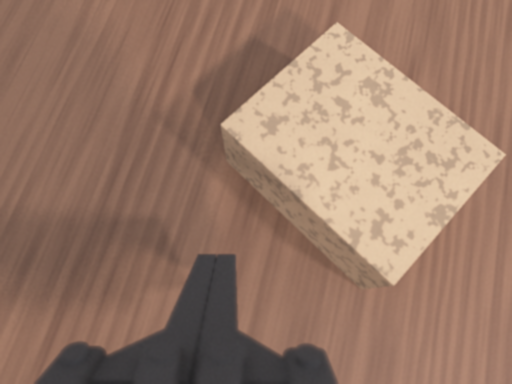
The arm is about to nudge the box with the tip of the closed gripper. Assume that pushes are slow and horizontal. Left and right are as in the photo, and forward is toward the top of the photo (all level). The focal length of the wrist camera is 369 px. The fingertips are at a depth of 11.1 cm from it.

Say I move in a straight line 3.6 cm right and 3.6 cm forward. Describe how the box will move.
It slides along with almost no turn.
